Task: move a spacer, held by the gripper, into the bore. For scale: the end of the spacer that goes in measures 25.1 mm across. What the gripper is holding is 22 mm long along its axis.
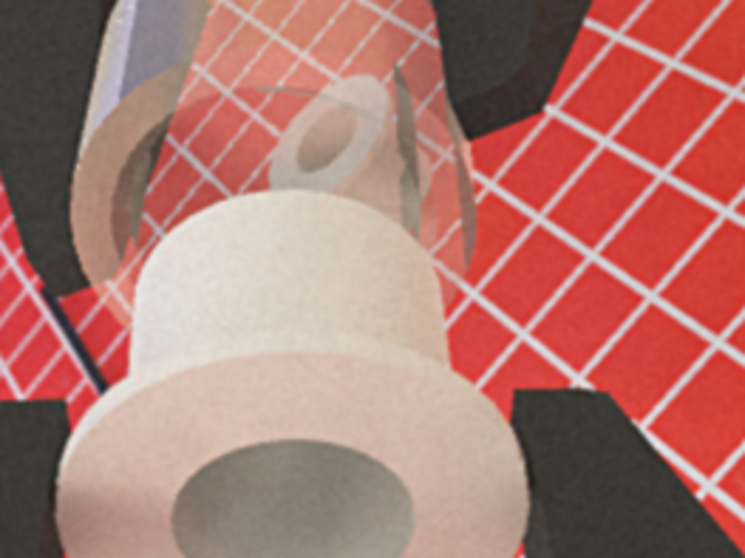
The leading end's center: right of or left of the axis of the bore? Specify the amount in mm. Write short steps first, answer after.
Leading end at (288, 314), bore at (274, 231)
Gap along the axis ≈ 13.8 mm
Pushed straight in, it lands at (292, 215)
Its miss has a component of 17.3 px right
Scale that way ≈ 11.3 px/mm
Offset = 17.3 / 11.3 = 1.5 mm
Final answer: Right, 1.5 mm
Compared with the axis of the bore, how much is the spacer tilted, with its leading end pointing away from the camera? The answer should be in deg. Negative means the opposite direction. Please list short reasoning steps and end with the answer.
Leading end at (288, 314)
20 mm back along its center line: (292, 498)
If it were straight, that would be at (282, 488)
The difference has a component of 9.6 px away from the camera
At about 9.61 px/mm, that's 9.6 / 9.61 = 1.0 mm
Its rear end leans asin(1.0 / 20) = 3° that way, so its leading end points towards the camera
Final answer: -3
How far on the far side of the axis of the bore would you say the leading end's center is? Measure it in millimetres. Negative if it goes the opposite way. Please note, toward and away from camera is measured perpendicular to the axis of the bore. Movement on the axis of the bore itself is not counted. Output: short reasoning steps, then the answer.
Leading end at (288, 314), bore at (274, 231)
Gap along the axis ≈ 13.8 mm
Pushed straight in, it lands at (292, 215)
Its miss has a component of 16.3 px towards the camera
Scale that way ≈ 9.35 px/mm
Offset = 16.3 / 9.35 = 1.7 mm
Final answer: -1.7
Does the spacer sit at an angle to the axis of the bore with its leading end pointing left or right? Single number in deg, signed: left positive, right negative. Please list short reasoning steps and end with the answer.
Leading end at (288, 314)
20 mm back along its center line: (292, 498)
If it were straight, that would be at (282, 488)
The difference has a component of 10.8 px right
At about 13.73 px/mm, that's 10.8 / 13.73 = 0.8 mm
Its rear end leans asin(0.8 / 20) = 2° that way, so its leading end points left
Final answer: 2
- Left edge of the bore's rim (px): (127, 224)
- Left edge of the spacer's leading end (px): (134, 311)
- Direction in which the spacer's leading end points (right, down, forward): [-0.03, -0.75, 0.66]
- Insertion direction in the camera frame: [0.01, -0.72, 0.70]
